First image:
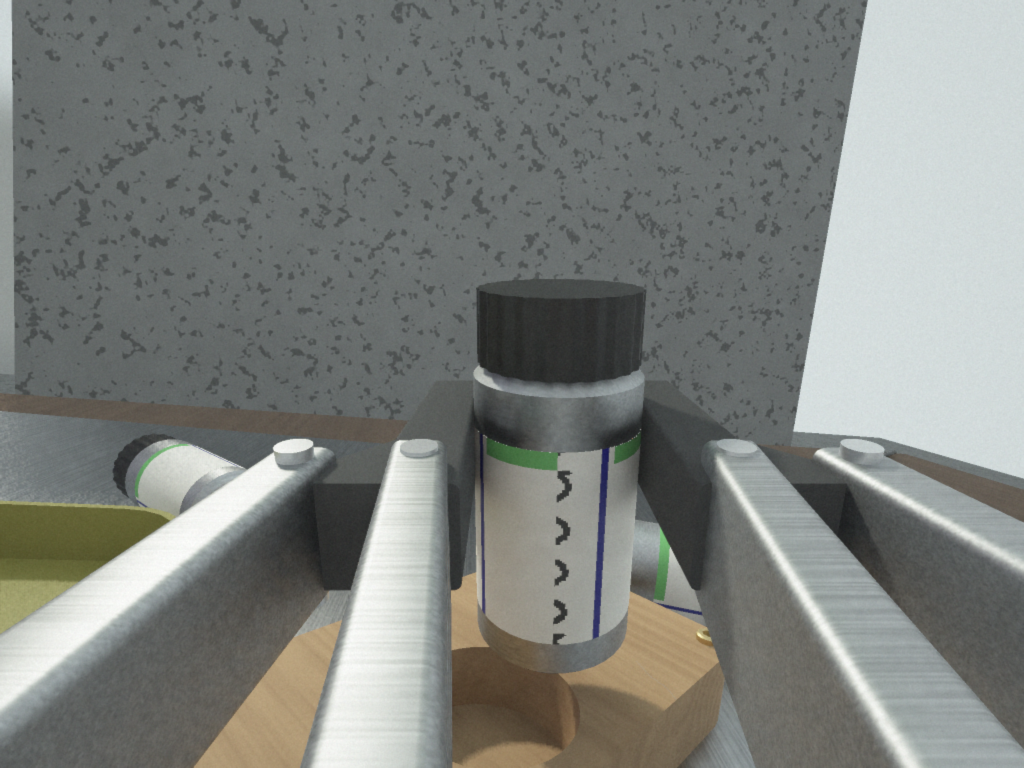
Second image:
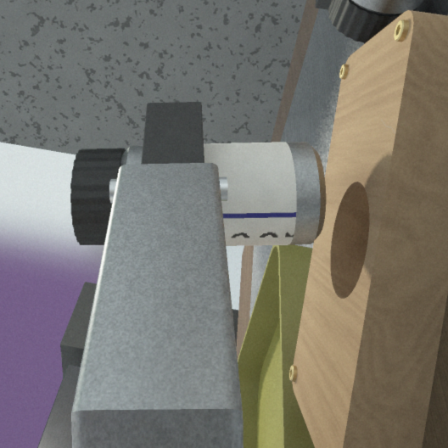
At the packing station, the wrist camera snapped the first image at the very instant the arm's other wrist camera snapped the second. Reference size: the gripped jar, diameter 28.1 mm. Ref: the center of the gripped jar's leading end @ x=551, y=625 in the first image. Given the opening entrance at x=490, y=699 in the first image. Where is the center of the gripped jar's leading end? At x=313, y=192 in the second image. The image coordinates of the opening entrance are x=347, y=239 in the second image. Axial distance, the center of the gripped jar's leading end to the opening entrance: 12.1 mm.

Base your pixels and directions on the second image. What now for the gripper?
Tilt the gripped jar's back end 11° up in the image, pivoting on its leading end. Shift the gripped jar 11.2 mm down in the image and 3.9 mm farther from the camera. Then slide it straight in.
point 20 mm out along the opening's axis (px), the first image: x=502, y=597
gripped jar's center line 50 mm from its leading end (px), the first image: x=557, y=373
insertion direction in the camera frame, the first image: [-0.10, 0.99, 0.13]
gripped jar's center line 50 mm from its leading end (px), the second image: x=133, y=196
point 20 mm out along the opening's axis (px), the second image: x=276, y=226
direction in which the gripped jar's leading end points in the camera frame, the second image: [1.00, -0.02, -0.02]
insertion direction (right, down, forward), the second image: [0.98, 0.17, -0.06]
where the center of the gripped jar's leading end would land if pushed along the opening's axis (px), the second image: x=358, y=200
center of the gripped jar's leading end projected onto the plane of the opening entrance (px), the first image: x=544, y=683

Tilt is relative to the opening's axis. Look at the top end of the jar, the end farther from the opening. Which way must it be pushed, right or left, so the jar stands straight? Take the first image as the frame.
Right

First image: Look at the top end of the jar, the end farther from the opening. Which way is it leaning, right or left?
Left
